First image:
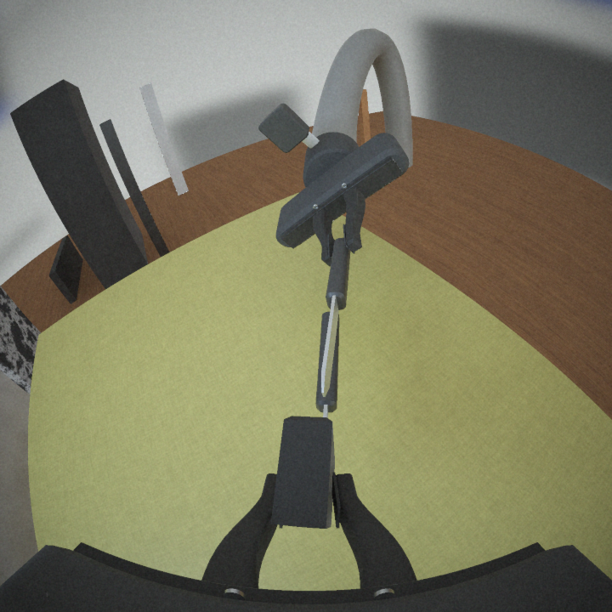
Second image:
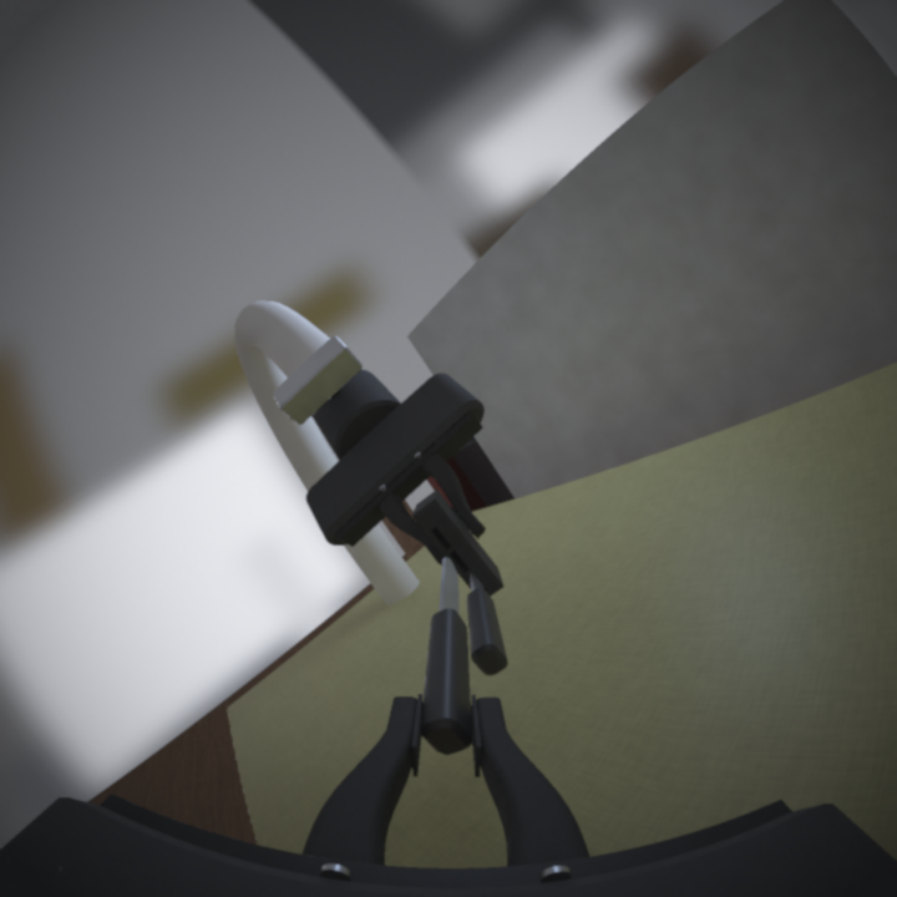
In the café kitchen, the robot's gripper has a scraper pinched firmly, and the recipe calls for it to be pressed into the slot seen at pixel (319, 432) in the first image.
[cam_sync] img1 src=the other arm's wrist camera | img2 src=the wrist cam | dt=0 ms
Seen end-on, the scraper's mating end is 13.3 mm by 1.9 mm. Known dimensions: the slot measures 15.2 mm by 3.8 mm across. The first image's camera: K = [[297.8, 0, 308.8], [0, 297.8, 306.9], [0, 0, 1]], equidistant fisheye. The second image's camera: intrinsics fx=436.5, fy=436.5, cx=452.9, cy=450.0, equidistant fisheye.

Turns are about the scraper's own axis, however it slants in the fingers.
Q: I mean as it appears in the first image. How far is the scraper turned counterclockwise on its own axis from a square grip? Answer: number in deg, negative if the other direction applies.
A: -30
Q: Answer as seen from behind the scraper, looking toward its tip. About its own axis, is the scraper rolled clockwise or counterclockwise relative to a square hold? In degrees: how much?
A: counterclockwise, 30°
